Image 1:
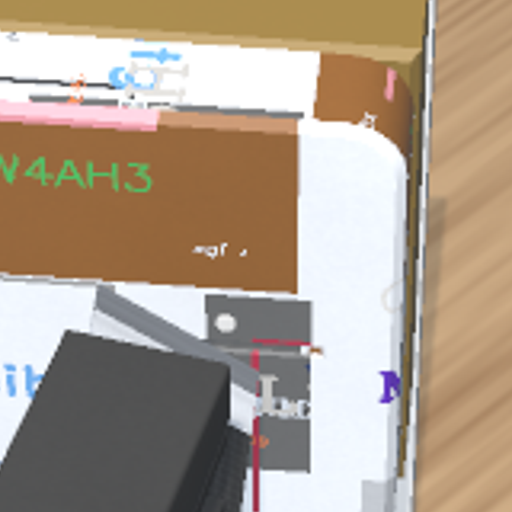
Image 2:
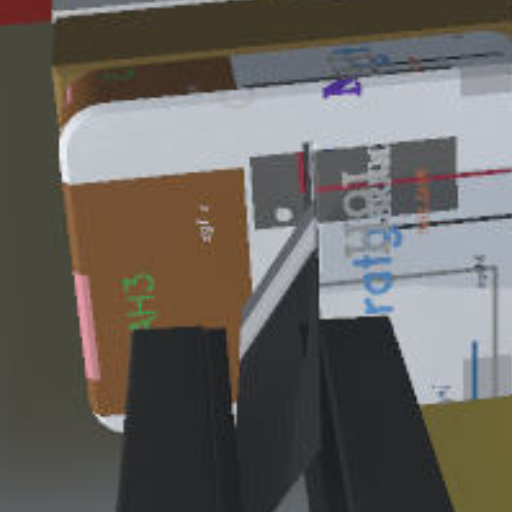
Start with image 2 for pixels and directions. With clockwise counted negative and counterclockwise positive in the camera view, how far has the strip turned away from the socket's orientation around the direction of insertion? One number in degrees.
-32.0°

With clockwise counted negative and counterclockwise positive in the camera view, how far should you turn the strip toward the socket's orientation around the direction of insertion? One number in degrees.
+32.0°

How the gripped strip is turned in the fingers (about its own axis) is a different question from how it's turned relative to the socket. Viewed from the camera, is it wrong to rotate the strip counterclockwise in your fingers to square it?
No

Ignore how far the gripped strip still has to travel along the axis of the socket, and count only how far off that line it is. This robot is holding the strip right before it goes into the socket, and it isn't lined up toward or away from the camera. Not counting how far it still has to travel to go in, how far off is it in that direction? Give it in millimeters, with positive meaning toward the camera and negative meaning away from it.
-3.5 mm

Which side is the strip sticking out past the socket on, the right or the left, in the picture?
left

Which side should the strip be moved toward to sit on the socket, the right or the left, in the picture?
right

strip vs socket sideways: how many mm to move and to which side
5.5 mm, right

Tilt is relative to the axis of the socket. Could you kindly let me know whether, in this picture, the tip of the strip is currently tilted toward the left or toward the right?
The tip is tilted toward the right.

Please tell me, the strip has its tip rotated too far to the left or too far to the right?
Too far to the right.

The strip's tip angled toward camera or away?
away

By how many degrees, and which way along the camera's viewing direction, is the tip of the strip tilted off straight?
2.6° away from the camera
